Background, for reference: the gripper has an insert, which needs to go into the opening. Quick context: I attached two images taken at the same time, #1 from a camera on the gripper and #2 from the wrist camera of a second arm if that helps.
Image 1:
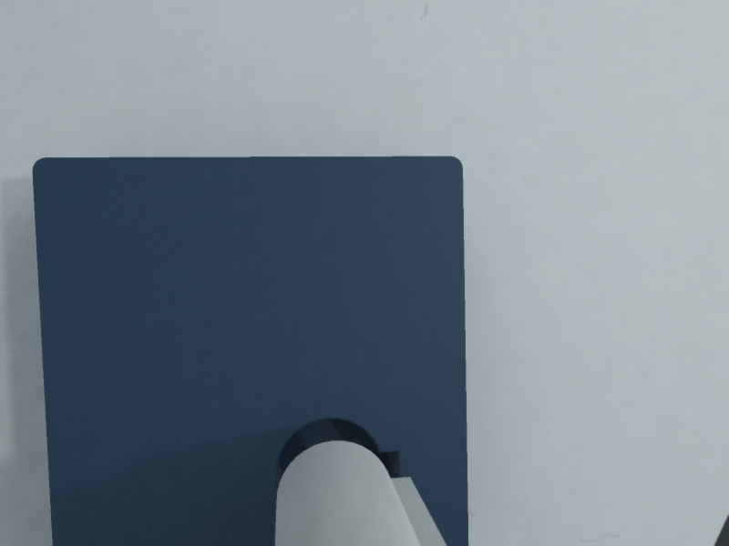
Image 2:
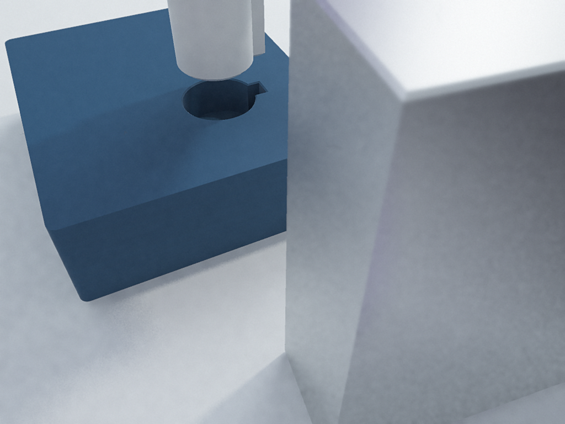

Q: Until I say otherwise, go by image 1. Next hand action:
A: It's lined up and straight, so push it straight in.
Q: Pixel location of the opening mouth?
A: (330, 471)
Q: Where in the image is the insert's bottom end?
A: (334, 494)
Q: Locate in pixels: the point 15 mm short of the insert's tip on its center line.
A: (342, 536)
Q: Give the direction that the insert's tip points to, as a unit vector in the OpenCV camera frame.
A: [-0.14, -0.05, 0.99]
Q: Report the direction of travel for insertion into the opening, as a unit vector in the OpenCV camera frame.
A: [-0.14, -0.05, 0.99]
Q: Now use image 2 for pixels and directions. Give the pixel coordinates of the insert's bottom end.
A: (215, 62)
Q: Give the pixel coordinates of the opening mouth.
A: (219, 97)
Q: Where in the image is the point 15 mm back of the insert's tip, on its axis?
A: (210, 10)
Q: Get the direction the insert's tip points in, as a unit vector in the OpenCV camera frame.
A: [-0.01, 0.69, 0.72]
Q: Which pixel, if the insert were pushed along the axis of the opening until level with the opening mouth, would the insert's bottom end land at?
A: (219, 97)
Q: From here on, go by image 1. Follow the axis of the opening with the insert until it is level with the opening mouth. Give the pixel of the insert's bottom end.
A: (330, 470)
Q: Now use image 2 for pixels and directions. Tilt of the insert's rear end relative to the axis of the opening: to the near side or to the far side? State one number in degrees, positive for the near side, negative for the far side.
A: 0
